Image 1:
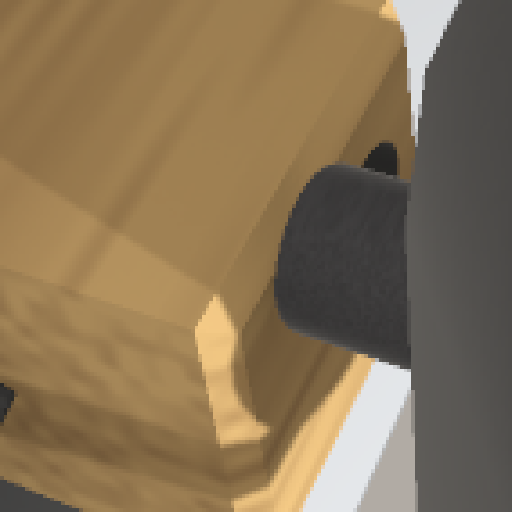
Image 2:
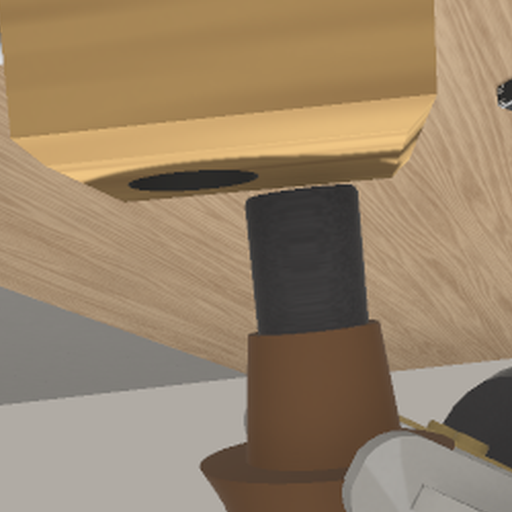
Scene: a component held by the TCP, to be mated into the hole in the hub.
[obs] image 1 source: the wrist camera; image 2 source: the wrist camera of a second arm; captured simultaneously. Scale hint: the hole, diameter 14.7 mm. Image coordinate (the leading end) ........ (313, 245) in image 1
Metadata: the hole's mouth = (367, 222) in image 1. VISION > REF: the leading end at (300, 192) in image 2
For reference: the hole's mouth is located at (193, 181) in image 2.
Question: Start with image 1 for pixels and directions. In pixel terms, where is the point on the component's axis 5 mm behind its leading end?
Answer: (372, 263)

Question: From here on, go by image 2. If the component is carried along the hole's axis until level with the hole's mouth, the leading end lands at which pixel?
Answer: (299, 184)

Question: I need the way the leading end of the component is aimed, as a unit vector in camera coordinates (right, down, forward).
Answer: [-0.11, -0.98, -0.17]

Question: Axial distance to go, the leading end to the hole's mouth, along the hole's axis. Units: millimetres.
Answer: 1.0 mm

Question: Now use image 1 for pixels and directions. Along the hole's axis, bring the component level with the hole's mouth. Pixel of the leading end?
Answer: (302, 241)

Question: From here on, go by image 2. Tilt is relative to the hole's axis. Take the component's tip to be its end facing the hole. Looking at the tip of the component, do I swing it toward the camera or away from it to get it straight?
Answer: Away

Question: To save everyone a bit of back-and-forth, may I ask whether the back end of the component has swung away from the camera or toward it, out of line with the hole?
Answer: Away

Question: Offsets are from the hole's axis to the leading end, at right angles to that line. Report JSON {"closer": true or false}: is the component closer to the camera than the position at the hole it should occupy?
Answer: {"closer": false}

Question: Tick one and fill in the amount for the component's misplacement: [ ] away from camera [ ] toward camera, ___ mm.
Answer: Away from camera, 9.4 mm

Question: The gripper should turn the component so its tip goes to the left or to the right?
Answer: So the tip goes to the right.

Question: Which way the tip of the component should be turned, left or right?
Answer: It should be turned to the right.

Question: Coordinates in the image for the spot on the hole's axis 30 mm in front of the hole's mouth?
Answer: (212, 447)

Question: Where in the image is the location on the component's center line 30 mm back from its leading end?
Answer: (323, 435)
